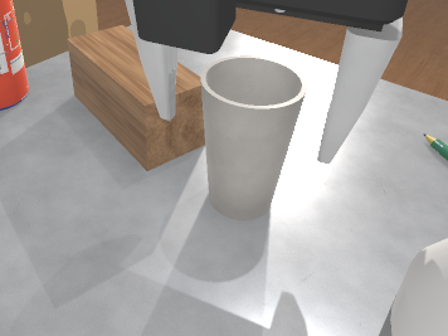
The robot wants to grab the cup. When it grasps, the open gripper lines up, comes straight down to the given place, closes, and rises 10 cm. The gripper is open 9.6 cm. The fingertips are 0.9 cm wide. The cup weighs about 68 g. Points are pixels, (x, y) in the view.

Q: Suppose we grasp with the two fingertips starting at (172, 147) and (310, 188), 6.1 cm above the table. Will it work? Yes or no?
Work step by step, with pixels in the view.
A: Way in: clear.
The fingers overlap it by 4.8 cm from their tips.
They meet a corner or a slope.
That's too steep for friction to hold.
Answer: No
